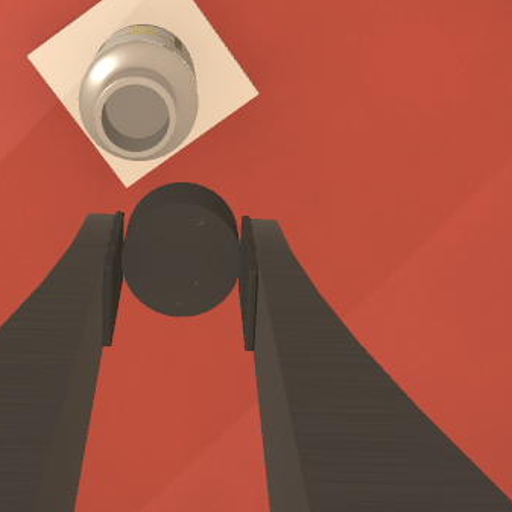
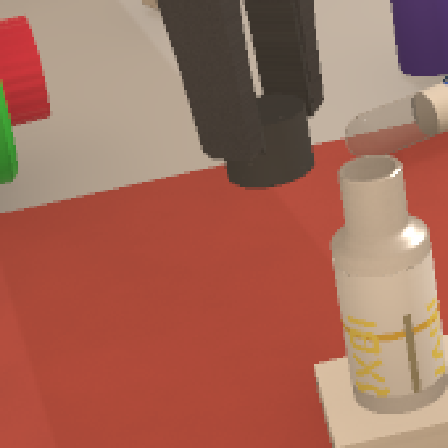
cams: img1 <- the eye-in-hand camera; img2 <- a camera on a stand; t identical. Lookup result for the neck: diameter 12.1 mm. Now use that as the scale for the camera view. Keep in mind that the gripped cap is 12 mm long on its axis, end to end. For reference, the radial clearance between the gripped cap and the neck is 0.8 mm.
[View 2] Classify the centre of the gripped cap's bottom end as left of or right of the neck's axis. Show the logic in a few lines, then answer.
Leading end at x=271, y=170, neck at x=369, y=168
Gap along the axis ≈ 1.4 mm
Pushed straight on, it lands at x=272, y=177
Its miss has a component of 97.4 px left
Scale that way ≈ 5.34 px/mm
Offset = 97.4 / 5.34 = 18.2 mm
Final answer: Left
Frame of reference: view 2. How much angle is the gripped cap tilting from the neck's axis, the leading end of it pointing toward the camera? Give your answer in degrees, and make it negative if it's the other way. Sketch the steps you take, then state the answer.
If it were straight, the gripped cap would be seen about 66° from end-on
It's seen about 67° from end-on
Its rear end leans 67 - 66 = 1° away from the camera, so its leading end points toward the camera
Final answer: 1
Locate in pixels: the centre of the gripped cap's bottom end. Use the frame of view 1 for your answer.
x=182, y=235
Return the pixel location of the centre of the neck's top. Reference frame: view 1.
x=135, y=118
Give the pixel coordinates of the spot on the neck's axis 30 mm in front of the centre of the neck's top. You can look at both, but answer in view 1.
x=127, y=160
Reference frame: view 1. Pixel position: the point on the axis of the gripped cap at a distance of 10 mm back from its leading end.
x=181, y=256
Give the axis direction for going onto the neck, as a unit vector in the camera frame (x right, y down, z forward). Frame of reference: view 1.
[-0.03, -0.25, 0.97]
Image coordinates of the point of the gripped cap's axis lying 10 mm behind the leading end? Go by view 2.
x=263, y=121
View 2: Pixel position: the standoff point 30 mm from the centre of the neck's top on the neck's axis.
x=348, y=20
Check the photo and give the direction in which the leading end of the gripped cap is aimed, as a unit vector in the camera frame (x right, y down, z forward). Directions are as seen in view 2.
[0.10, 0.94, 0.32]
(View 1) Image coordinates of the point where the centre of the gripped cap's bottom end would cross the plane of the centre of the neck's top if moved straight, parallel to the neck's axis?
x=182, y=232
